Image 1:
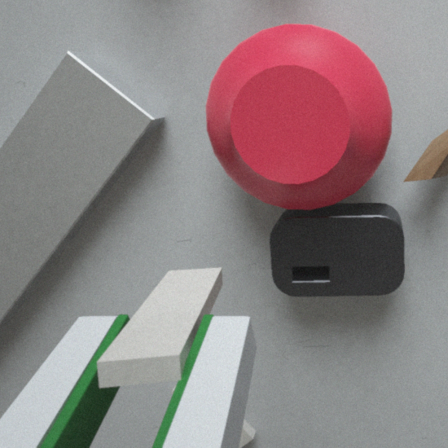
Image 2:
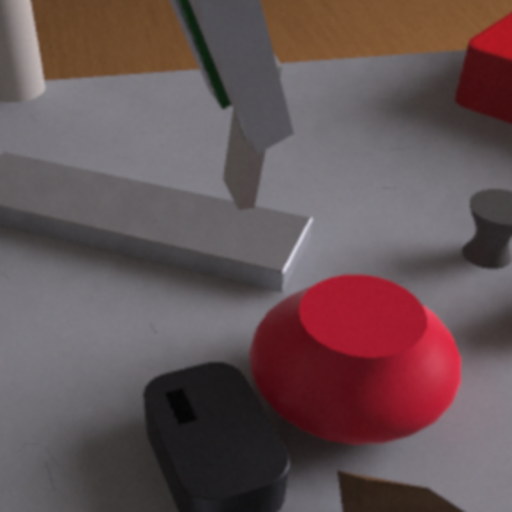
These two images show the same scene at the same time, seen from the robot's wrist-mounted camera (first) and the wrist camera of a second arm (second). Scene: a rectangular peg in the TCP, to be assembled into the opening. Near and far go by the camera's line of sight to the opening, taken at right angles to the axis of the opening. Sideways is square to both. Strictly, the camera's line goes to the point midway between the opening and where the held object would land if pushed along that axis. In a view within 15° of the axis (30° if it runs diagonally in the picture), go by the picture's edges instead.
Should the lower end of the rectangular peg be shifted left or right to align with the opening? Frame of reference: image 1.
right
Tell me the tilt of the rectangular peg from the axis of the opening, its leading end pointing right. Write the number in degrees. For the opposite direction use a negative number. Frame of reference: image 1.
-6
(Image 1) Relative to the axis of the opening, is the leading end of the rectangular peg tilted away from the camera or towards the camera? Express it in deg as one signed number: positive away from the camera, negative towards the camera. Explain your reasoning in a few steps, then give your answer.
If it were straight, the rectangular peg would be seen about 33° from end-on
It's seen about 25° from end-on
Its back end leans 33 - 25 = 8° towards the camera, so its leading end points away from the camera
Final answer: 8
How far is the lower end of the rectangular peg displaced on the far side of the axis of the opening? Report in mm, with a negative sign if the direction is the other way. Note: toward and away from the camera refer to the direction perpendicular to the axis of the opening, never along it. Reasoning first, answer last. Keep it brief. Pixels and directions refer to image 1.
Image 1: leading end at [196, 277], opening at [310, 274]
Image 2: leading end at [238, 193], opening at [180, 405]
Let g be the gap along the axis, d the offset away from image 1's camera, and s the offset to the right in image 1
s ≈ -29.7 mm
In image 1 it looks 8.7 mm out along the axis: 0.44 g + 0.88 d + 0.17 s = 8.7
In image 2 it looks 55.8 mm out along the axis: 0.68 g + 0.16 d - 0.71 s = 55.8
Solving: g = 53.7 mm, d = -11.2 mm
Final answer: -11.2
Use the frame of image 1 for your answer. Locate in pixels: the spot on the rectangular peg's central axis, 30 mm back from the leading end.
[157, 341]
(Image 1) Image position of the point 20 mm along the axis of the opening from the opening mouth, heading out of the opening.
[302, 300]
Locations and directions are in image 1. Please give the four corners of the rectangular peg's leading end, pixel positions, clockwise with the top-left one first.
[168, 270], [221, 267], [222, 284], [170, 288]
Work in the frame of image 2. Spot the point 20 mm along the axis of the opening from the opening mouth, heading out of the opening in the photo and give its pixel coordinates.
[178, 356]
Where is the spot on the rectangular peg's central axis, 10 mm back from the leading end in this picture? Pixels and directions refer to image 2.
[243, 161]
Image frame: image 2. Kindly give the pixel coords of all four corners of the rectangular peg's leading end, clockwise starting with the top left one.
[222, 179], [238, 177], [254, 207], [238, 210]
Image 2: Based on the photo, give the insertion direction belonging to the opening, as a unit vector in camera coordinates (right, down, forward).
[0.00, 0.66, 0.75]
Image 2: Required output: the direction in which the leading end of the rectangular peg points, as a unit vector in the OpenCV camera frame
[-0.11, 0.56, 0.82]
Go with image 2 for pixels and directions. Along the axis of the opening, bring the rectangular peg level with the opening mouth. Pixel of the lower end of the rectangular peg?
[233, 342]
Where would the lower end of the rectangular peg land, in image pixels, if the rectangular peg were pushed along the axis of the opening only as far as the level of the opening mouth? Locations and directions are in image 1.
[253, 212]
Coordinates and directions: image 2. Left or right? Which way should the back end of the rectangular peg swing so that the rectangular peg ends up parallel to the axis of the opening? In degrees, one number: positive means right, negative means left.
-6
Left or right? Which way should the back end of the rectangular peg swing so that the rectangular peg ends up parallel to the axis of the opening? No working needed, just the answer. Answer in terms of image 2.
left
